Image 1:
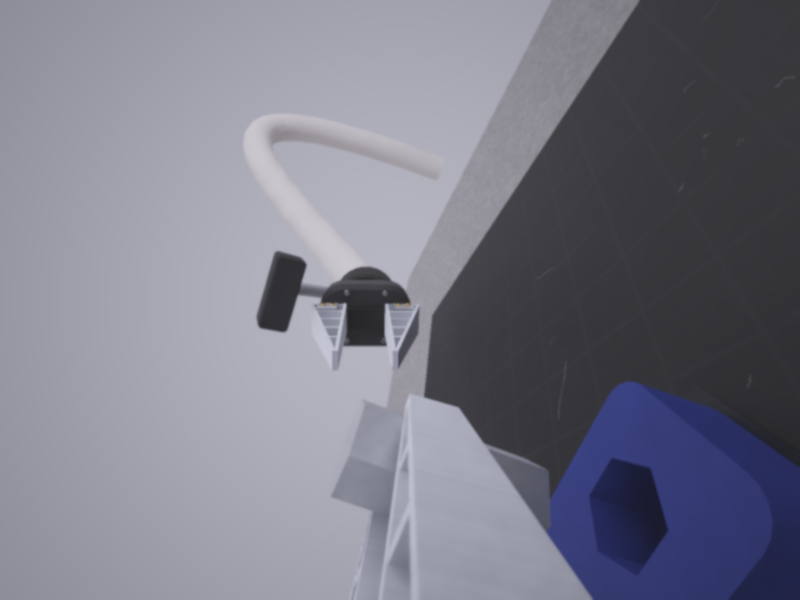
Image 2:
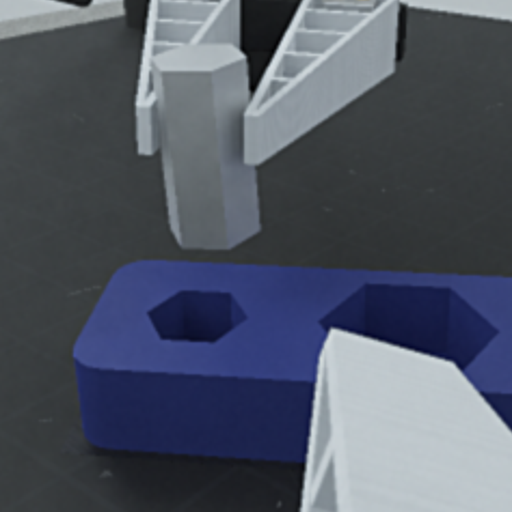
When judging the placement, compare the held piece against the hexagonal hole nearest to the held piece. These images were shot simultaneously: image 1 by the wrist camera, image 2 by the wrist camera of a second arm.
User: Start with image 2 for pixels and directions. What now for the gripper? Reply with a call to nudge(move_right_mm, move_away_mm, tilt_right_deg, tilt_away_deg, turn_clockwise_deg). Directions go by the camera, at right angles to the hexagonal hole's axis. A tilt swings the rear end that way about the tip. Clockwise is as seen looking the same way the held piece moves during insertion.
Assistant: nudge(-6.2, -0.7, 3, 0, -3)
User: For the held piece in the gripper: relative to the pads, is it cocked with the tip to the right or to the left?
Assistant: right
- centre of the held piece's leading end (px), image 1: [524, 506]
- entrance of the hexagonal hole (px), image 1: [623, 510]
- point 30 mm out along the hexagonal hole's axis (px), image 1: [519, 478]
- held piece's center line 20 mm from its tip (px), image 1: [454, 481]
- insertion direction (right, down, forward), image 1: [0.94, 0.32, 0.08]
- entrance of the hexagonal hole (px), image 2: [197, 315]
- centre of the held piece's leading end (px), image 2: [215, 229]
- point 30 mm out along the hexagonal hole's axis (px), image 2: [191, 220]
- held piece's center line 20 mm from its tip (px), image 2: [208, 162]
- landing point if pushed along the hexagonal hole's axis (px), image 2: [219, 312]
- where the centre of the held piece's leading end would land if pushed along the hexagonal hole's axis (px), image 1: [616, 534]
